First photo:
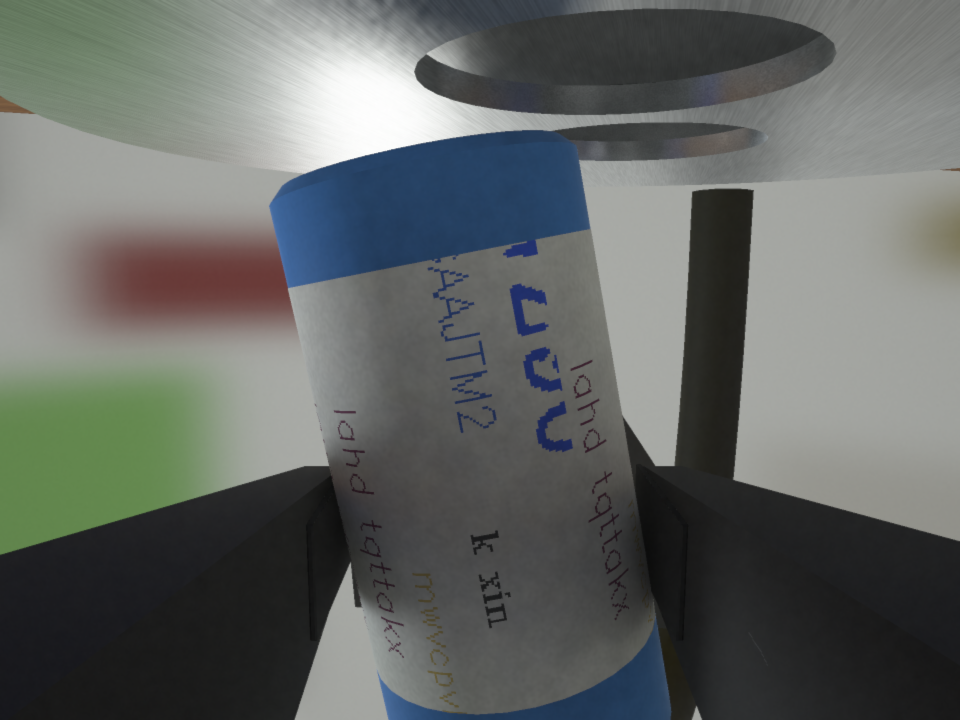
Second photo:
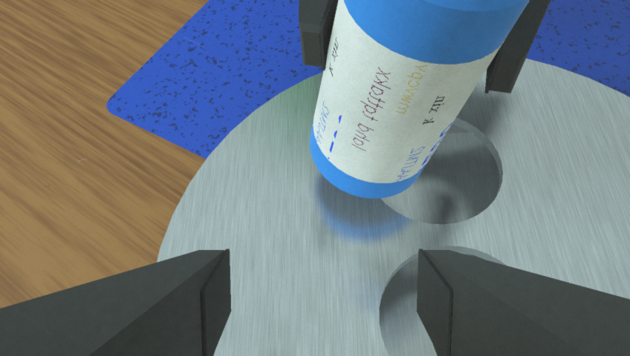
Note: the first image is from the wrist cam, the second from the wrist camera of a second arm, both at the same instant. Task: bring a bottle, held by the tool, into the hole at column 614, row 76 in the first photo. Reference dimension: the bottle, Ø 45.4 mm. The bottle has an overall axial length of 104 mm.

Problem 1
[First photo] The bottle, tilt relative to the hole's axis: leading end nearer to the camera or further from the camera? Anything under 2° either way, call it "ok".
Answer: ok
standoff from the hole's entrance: 11.2 mm
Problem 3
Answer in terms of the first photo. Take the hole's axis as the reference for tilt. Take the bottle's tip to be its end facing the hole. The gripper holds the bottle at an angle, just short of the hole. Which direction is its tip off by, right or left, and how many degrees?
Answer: Left, 11 degrees
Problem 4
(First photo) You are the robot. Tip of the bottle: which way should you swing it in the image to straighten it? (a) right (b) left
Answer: a
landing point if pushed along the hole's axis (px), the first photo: (421, 86)
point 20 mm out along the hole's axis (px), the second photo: (441, 134)
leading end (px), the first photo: (422, 166)
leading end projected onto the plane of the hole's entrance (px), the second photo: (365, 165)
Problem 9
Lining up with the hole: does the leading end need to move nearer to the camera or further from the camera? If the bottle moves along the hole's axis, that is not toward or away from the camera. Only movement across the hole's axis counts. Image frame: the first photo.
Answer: nearer
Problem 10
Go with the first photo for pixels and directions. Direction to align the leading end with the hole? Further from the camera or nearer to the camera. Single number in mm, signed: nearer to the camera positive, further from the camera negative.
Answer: +4.8
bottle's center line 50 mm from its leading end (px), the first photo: (486, 486)
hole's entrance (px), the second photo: (433, 164)
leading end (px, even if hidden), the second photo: (366, 149)
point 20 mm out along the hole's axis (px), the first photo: (610, 224)
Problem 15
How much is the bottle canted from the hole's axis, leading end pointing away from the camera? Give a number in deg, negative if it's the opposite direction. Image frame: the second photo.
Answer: +1
